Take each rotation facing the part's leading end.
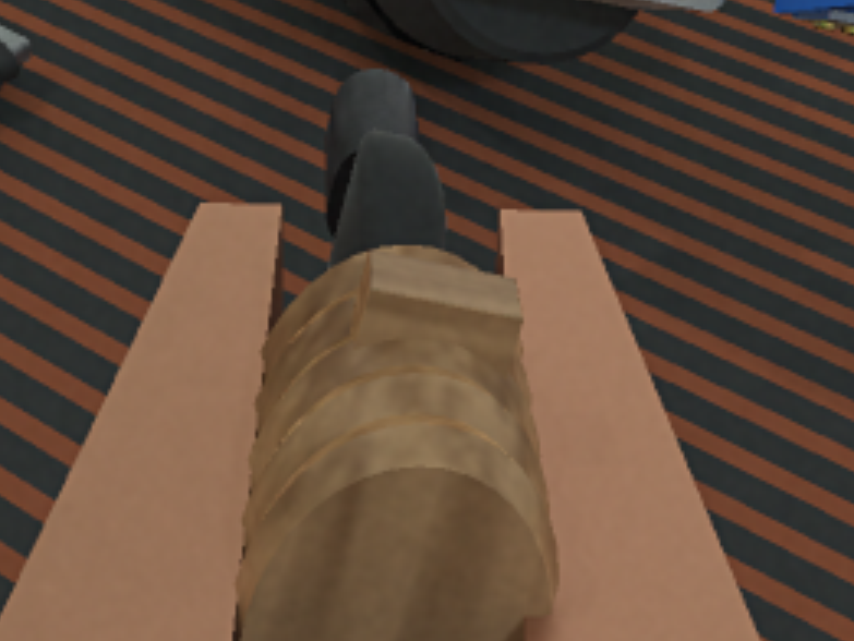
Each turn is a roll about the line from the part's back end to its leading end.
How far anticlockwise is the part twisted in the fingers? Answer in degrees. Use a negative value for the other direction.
12
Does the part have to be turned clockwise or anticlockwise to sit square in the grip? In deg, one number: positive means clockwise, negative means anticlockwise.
12
